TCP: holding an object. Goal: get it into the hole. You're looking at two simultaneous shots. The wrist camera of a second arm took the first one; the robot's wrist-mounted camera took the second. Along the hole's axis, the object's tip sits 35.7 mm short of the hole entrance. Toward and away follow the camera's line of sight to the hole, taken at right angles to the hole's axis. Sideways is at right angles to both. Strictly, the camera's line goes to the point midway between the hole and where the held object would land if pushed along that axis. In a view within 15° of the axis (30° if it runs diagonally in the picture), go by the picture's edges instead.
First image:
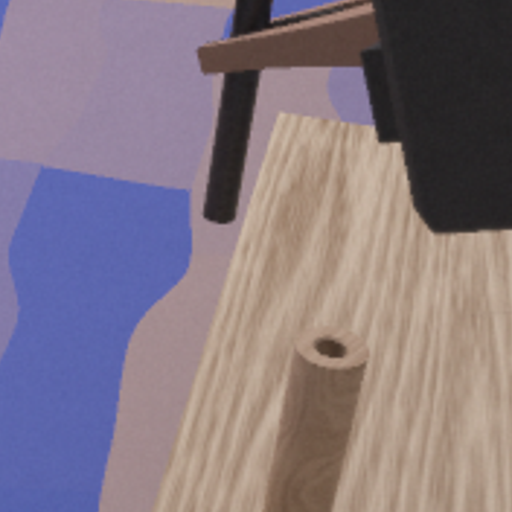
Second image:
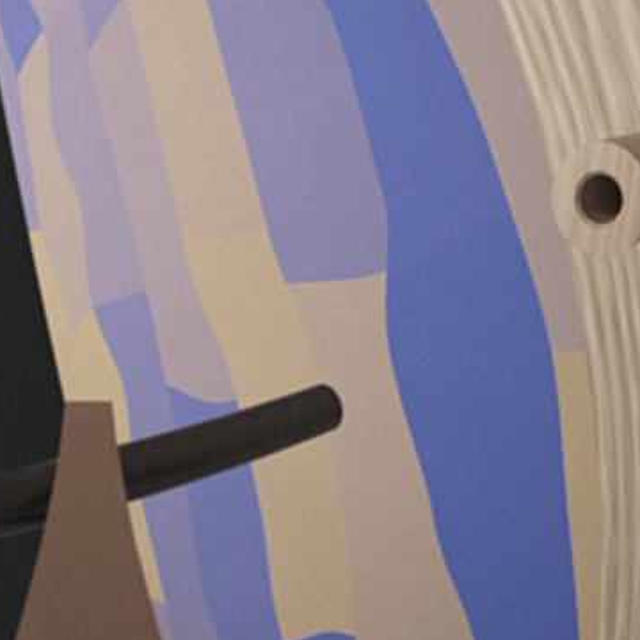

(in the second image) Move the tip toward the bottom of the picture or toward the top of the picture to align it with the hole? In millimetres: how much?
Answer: up, 10.6 mm
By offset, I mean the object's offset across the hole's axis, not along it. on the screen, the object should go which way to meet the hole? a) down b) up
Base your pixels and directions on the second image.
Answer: b
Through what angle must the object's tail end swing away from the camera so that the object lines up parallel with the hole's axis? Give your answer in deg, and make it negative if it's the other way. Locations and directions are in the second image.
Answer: 1
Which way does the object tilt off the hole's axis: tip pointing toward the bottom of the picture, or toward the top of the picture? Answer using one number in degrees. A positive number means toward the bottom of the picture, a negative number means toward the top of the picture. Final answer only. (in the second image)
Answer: 2
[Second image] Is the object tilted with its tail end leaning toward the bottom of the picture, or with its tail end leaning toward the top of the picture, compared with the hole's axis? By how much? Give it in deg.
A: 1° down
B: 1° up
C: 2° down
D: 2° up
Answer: D
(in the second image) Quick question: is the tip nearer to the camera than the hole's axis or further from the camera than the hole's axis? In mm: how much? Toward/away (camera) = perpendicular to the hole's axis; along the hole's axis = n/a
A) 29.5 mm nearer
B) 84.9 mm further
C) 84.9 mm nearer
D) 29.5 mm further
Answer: D
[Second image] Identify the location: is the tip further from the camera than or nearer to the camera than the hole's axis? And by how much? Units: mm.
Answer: further, 29.5 mm
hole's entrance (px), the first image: (332, 347)
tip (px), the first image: (219, 215)
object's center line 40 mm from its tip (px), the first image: (252, 9)
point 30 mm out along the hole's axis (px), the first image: (358, 223)
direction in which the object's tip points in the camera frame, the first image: [-0.07, 0.78, 0.62]
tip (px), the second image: (325, 407)
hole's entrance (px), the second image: (599, 199)
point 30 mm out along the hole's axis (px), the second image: (497, 237)
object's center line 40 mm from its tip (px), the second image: (30, 497)
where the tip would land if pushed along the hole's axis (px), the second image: (477, 337)
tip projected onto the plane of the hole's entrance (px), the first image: (197, 367)
